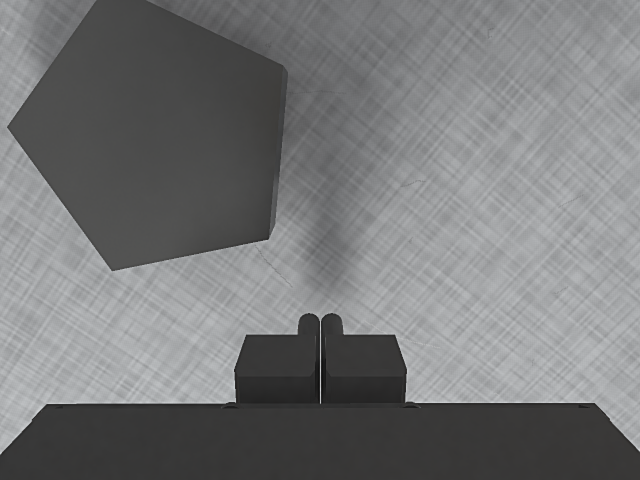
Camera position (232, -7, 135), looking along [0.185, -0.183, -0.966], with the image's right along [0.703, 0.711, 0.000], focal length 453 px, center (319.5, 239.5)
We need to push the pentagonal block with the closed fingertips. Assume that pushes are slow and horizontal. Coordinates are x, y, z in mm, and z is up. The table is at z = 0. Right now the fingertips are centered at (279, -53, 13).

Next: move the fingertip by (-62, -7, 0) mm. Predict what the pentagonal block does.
It slides, and turns clockwise by about 20° (seen from above).

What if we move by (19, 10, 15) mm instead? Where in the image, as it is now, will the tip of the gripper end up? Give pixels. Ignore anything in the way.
(397, 394)

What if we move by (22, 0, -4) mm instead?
(370, 385)
